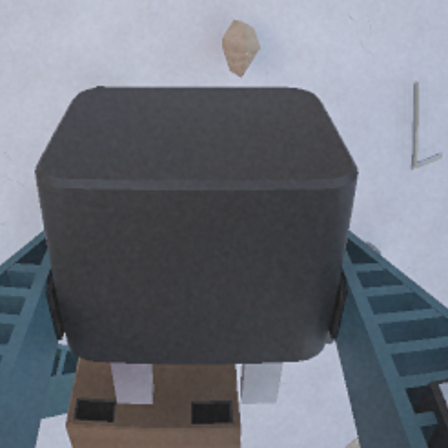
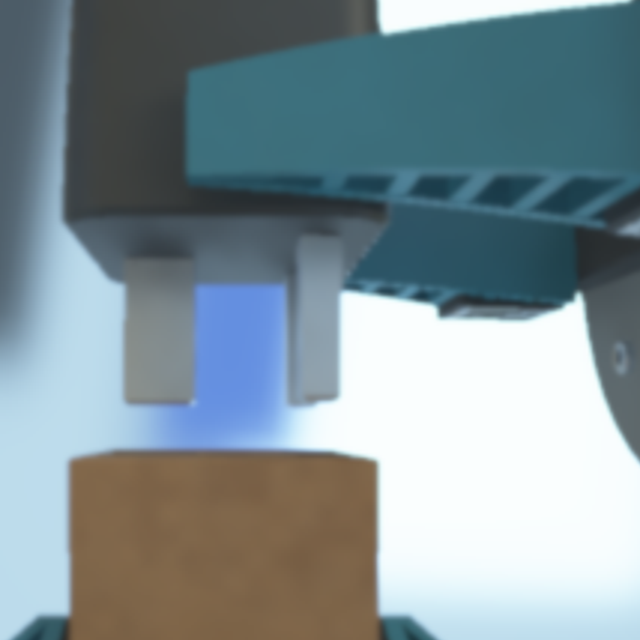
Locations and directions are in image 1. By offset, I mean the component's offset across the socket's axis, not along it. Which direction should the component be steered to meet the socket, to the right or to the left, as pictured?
It should be steered to the left.

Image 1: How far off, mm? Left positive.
-8.2 mm

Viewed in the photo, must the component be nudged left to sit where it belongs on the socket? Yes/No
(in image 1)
Yes
